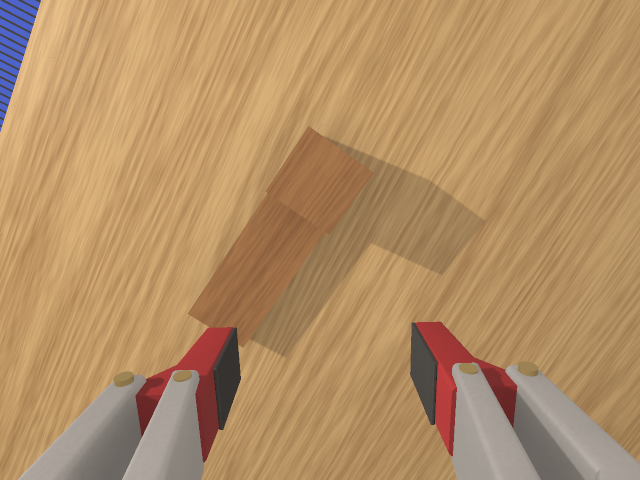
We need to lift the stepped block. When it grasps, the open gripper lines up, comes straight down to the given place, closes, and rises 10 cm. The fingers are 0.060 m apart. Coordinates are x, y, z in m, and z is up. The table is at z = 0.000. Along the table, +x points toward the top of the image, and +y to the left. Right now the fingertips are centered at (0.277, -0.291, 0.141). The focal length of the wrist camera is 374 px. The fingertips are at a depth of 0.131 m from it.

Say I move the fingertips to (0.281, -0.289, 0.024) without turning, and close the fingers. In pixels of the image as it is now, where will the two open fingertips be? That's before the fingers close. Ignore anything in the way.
(272, 254) and (364, 252)

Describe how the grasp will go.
The fingers miss it, and close on air.
